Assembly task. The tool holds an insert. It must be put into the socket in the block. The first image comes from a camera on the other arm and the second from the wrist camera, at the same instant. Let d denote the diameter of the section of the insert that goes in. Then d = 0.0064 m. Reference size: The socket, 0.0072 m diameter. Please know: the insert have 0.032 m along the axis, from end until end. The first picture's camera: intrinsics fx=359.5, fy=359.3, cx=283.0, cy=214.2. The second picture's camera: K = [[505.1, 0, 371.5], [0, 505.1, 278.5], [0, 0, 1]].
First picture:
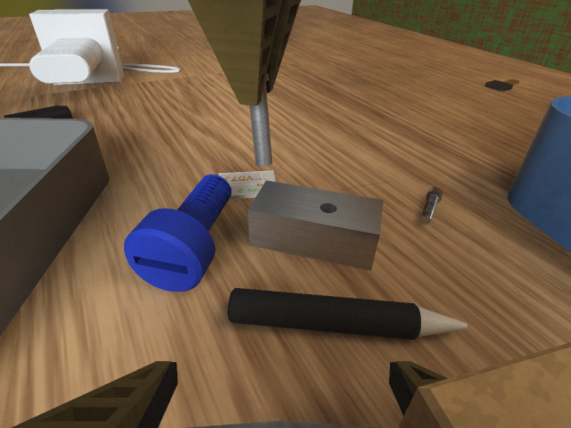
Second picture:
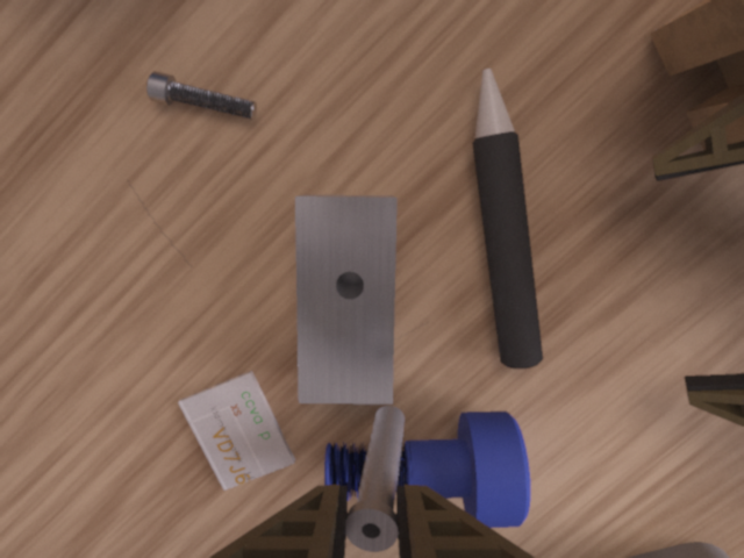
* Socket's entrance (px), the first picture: [328, 208]
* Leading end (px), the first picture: [264, 163]
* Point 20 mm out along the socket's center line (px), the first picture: [333, 166]
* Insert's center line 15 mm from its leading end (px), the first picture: [260, 123]
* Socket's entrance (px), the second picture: [349, 285]
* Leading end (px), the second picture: [389, 418]
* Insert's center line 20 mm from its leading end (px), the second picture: [379, 481]
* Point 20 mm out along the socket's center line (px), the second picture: [345, 304]
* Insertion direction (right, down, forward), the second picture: [0.00, -0.19, 0.98]
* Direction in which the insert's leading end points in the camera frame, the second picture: [0.13, -0.31, 0.94]
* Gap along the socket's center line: 22 mm
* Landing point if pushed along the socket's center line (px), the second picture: [387, 379]
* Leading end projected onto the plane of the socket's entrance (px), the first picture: [264, 210]
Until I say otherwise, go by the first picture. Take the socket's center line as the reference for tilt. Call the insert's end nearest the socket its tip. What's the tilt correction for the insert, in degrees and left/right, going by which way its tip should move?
6° left
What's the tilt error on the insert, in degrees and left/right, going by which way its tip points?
6° right
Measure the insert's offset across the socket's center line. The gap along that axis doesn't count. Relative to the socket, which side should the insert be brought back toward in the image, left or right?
Right
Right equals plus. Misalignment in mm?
-26 mm
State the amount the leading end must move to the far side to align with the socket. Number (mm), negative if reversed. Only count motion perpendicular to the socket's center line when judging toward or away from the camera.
+4
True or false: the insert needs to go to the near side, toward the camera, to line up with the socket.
False
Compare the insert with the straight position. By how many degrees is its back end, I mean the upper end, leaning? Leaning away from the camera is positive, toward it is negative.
+9°
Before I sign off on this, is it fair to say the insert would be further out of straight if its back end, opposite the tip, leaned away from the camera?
Yes
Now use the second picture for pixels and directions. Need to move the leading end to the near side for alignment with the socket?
Yes
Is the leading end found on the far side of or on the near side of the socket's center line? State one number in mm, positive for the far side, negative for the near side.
+25
